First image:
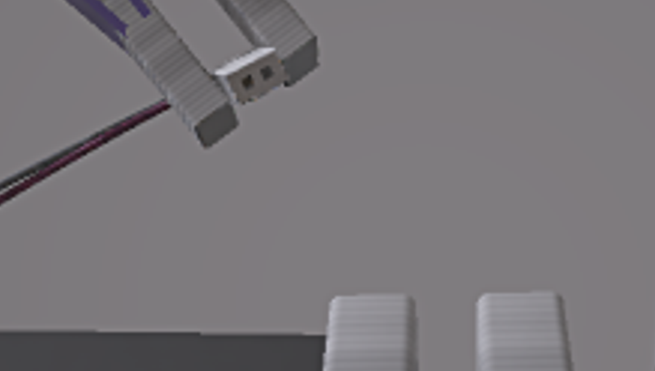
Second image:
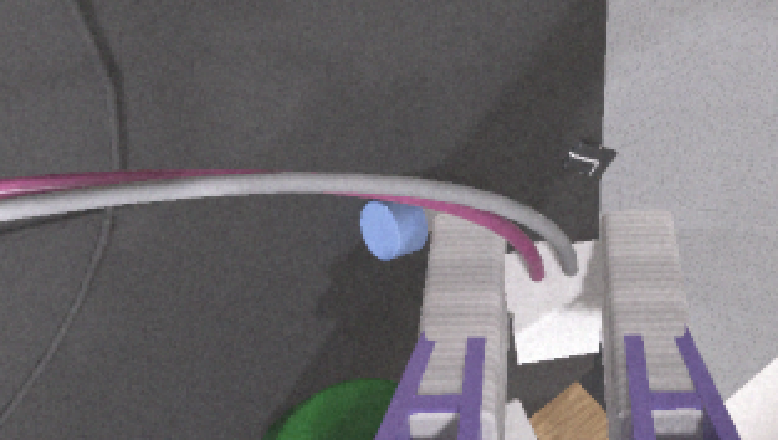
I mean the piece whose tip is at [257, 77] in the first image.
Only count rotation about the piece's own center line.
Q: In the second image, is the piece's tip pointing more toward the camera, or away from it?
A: Away
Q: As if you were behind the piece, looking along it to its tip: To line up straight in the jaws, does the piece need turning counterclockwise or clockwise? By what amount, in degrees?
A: Clockwise, 9°
